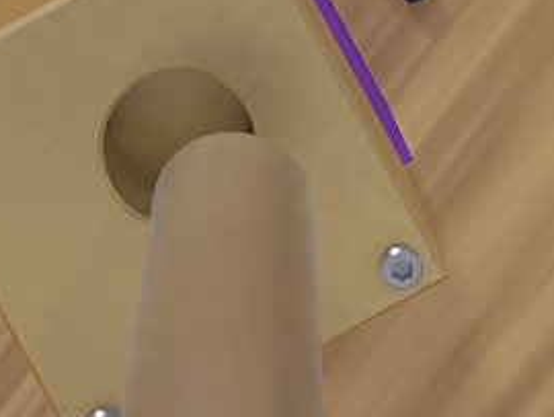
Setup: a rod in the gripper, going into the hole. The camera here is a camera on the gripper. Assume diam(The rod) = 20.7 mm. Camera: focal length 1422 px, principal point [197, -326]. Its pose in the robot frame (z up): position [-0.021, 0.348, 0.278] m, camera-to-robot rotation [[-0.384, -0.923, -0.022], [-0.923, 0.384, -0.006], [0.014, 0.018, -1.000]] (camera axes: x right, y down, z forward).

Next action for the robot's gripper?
Tilt the rod's tail end 4° right and 9° towards the camera, pivoting on its tip. Move the rod 6.9 mm left and 1.6 mm towards the camera. Then guide it straight in.
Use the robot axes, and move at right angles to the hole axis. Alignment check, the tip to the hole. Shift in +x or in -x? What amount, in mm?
3.9 mm +x
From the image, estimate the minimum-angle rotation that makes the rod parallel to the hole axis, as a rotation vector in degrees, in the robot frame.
[7, 7, 0]
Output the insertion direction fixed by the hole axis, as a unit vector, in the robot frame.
[0.00, 0.00, -1.00]
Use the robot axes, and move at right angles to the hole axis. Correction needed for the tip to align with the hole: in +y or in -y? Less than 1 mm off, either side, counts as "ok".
+y
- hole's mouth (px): [179, 149]
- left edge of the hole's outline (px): [102, 153]
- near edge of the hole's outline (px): [175, 72]
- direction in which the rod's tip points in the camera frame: [0.05, -0.18, 0.98]
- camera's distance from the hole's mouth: 21.1 cm
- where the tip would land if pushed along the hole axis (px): [229, 157]
